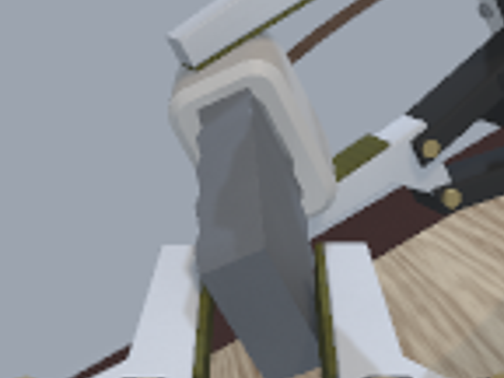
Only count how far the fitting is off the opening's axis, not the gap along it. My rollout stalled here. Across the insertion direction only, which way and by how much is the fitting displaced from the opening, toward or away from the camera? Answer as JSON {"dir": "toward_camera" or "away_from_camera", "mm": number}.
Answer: {"dir": "toward_camera", "mm": 3.1}
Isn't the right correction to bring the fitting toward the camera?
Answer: No
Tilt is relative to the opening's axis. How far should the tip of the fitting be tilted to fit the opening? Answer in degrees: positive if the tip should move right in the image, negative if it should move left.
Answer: +3°
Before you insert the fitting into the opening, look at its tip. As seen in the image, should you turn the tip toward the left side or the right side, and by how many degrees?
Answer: The right side, 3 degrees
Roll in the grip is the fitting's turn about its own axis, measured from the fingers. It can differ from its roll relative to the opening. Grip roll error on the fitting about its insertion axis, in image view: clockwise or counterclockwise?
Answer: counterclockwise
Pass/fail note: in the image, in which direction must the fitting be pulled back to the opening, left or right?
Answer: Right
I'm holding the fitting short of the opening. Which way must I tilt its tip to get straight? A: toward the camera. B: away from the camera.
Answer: B
